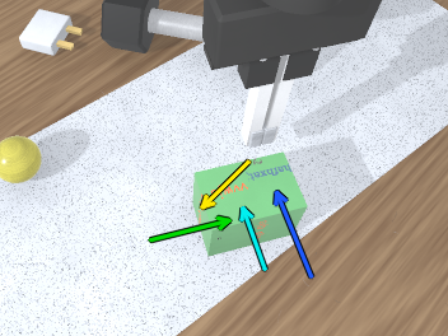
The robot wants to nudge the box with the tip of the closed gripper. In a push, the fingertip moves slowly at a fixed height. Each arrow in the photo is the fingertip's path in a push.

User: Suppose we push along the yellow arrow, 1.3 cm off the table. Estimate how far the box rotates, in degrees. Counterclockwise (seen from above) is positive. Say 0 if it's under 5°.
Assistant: 20
